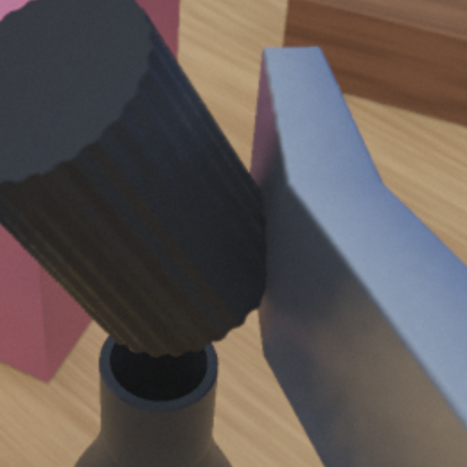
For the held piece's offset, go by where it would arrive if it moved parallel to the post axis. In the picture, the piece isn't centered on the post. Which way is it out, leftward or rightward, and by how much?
Rightward, 1.7 mm
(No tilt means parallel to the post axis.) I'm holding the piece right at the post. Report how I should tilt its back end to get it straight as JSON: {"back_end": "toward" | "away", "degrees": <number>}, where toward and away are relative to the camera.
{"back_end": "away", "degrees": 10}
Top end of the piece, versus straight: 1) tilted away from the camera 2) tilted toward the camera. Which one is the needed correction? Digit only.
1
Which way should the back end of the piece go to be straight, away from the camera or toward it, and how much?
Away from the camera, 10 degrees.
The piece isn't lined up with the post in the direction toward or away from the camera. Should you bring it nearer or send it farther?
Farther
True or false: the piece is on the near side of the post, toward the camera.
True
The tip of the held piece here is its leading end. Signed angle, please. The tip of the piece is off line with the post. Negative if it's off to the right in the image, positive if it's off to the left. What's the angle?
-25°
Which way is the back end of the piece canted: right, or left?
It's canted left.
